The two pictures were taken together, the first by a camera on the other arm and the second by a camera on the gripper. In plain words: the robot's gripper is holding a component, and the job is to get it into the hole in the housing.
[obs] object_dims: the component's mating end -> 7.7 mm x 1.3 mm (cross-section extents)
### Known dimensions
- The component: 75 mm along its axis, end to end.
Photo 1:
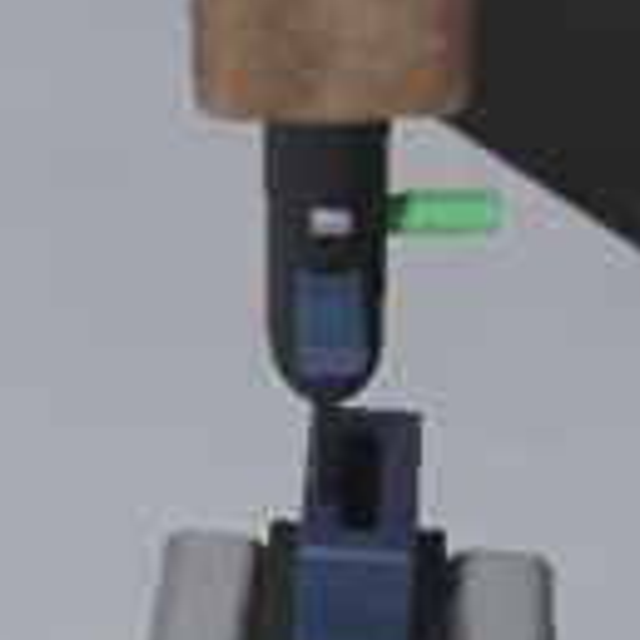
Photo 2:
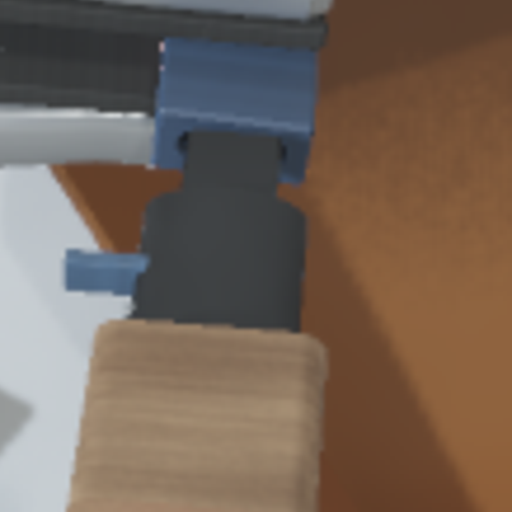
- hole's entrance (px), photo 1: [362, 476]
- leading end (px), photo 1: [324, 459]
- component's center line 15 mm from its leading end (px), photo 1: [325, 244]
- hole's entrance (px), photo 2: [231, 150]
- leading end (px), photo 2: [235, 138]
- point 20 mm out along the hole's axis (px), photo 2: [218, 326]
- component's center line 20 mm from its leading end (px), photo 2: [216, 309]
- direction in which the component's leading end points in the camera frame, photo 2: [0.10, -0.79, 0.60]
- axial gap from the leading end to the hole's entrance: 1.0 mm
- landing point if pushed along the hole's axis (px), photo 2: [235, 130]
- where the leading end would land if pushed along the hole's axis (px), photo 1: [323, 473]
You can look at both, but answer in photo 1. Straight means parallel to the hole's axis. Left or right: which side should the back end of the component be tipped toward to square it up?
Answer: Right
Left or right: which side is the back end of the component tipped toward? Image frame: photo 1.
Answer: Left
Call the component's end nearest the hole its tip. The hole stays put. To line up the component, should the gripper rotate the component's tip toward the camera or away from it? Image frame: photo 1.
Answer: Rotate the tip 2° toward the camera.
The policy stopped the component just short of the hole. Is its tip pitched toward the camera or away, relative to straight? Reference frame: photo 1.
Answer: Its tip is pitched away from the camera.
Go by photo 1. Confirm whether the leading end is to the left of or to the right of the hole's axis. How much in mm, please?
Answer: 2.2 mm left
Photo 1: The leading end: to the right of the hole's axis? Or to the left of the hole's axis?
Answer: left
